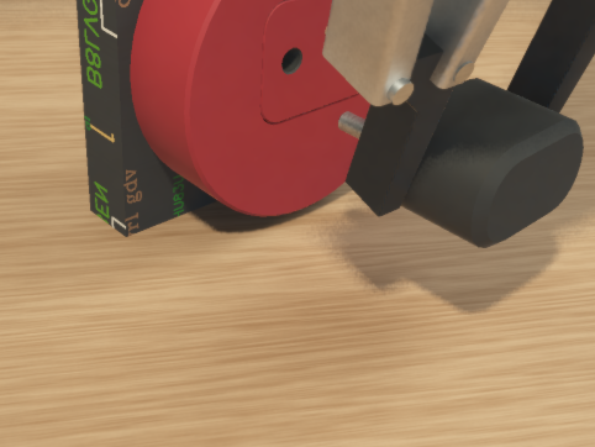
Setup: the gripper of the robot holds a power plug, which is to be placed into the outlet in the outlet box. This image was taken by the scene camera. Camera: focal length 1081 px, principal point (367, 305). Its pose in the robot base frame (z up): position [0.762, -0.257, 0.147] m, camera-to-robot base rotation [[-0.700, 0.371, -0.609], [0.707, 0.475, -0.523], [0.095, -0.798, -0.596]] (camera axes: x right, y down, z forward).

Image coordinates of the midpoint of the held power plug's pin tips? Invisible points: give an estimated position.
(372, 107)
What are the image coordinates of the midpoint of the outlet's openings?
(322, 51)
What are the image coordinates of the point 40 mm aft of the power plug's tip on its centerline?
(519, 178)
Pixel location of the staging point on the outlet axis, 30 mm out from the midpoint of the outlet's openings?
(418, 100)
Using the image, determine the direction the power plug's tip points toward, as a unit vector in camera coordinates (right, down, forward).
[-0.74, -0.45, 0.49]
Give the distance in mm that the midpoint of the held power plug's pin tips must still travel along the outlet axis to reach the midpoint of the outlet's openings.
18.7 mm
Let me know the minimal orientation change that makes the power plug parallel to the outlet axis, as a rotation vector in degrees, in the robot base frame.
[0, 0, -3]
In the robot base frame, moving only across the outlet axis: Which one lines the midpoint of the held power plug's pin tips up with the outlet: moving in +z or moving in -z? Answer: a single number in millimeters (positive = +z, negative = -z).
+5.8
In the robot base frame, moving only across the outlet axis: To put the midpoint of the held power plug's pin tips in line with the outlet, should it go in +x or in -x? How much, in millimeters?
-x, 2.0 mm
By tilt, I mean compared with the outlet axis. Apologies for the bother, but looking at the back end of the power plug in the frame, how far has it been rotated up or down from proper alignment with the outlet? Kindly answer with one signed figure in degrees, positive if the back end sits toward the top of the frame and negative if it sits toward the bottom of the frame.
+2°
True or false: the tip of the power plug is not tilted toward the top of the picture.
True
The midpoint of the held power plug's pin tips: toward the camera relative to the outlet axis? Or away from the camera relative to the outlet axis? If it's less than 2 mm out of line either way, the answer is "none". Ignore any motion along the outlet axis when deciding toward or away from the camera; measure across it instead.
none
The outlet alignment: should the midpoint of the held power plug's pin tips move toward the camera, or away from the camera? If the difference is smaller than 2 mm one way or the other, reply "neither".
neither
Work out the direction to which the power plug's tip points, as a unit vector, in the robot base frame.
[0.05, -1.00, 0.00]
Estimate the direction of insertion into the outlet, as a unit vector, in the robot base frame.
[0.00, -1.00, 0.00]
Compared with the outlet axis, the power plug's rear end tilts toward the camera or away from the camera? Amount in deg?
away, 2 deg
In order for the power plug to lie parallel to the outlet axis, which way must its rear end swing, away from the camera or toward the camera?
toward
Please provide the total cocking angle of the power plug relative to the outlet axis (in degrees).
3 deg
